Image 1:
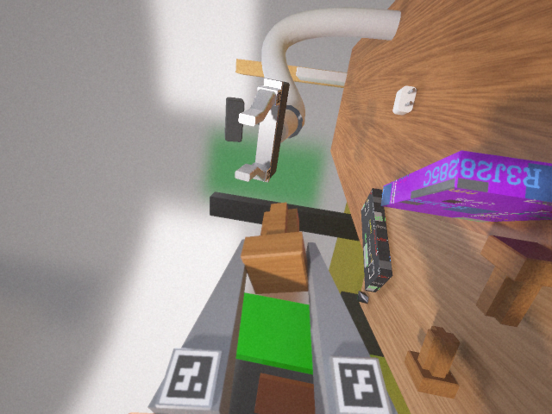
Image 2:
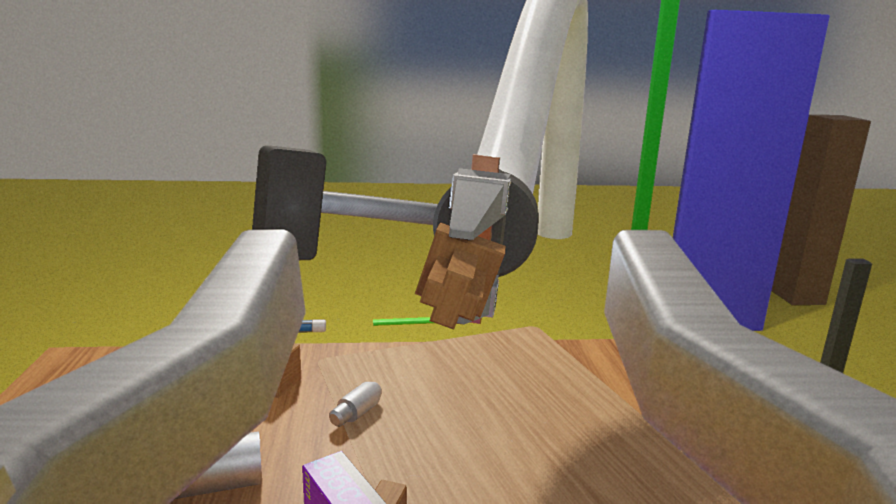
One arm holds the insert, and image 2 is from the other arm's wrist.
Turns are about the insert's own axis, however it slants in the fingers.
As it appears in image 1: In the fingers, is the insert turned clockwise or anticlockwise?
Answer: anticlockwise
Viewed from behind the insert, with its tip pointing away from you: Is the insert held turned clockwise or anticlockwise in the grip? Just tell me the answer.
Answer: anticlockwise
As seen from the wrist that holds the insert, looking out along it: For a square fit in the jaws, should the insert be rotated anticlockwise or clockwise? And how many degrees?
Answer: 13° clockwise
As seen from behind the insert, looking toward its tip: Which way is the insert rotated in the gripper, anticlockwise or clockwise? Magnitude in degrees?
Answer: 13° anticlockwise
